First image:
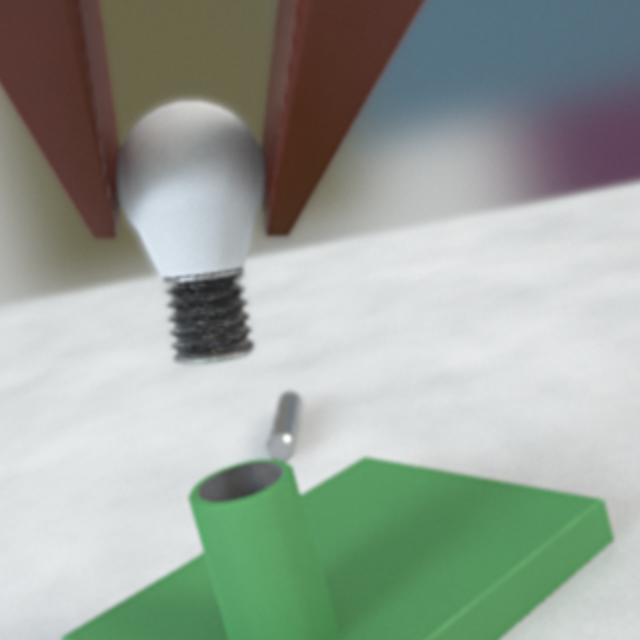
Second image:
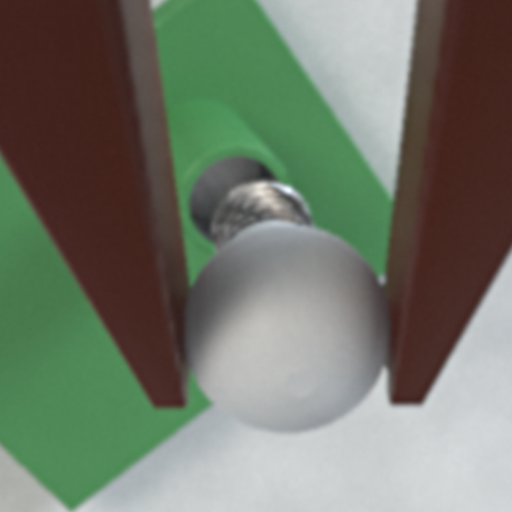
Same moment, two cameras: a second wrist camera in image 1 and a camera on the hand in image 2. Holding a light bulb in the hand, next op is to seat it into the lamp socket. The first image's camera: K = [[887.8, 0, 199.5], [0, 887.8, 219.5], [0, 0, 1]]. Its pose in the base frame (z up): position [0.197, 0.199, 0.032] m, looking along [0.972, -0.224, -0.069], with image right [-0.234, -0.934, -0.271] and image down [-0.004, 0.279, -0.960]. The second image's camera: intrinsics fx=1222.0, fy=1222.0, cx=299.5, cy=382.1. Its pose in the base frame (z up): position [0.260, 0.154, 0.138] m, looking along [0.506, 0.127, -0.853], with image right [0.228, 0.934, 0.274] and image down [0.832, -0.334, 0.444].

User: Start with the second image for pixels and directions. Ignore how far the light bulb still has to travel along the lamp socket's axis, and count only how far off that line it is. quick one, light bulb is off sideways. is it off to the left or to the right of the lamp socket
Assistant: to the left

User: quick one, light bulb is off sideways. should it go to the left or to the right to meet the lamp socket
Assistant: to the right

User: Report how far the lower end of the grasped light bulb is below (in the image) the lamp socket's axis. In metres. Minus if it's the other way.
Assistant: -0.0038

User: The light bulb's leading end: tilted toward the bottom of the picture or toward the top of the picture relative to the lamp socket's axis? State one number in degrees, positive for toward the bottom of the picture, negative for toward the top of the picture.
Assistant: -4

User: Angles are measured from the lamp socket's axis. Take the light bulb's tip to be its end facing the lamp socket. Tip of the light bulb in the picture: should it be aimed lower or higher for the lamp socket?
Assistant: lower
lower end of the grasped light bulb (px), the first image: (213, 356)
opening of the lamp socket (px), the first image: (240, 481)
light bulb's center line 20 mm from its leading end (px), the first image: (195, 214)
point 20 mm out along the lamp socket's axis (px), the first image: (202, 350)
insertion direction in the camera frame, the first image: [0.27, 0.96, 0.07]
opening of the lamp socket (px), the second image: (236, 202)
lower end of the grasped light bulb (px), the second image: (261, 225)
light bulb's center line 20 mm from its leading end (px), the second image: (281, 305)
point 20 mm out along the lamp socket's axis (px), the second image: (274, 255)
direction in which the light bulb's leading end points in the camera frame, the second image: [-0.13, -0.52, 0.84]
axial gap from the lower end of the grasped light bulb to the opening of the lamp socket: 0.0195 m
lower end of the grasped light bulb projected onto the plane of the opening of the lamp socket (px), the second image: (224, 176)
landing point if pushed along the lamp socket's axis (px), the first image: (251, 488)
